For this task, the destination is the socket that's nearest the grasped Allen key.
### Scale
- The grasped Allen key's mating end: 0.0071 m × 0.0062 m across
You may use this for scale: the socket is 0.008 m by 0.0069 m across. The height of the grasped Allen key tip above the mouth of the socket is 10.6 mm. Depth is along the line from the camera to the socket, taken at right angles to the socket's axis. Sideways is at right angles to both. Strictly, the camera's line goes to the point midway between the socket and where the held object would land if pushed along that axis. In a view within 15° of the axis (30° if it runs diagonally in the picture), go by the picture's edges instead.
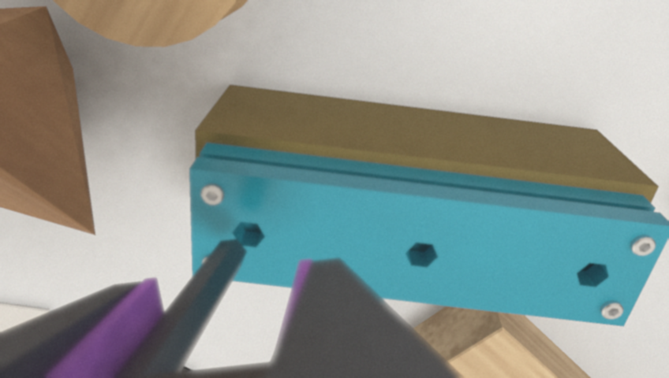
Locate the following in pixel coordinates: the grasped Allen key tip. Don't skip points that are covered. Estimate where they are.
[231, 252]
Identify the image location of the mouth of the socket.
[248, 234]
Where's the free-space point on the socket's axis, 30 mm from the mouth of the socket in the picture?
[217, 322]
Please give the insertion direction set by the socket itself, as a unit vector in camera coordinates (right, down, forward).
[0.04, -0.47, 0.88]
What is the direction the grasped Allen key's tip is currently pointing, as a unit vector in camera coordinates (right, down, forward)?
[0.02, -0.21, 0.98]
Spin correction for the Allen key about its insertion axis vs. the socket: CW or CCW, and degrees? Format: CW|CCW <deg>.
CW 15
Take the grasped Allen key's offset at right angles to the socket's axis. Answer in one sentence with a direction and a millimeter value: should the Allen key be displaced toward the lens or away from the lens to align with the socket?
It should be displaced 2 mm away from the lens.
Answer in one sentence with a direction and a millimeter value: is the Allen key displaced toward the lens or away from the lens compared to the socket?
It is displaced 2 mm toward the lens.
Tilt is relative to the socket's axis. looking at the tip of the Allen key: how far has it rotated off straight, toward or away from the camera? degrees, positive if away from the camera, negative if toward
+15°
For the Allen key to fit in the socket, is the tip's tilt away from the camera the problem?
Yes
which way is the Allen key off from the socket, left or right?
left
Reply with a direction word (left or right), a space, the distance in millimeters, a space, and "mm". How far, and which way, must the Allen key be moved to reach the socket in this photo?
right 2 mm
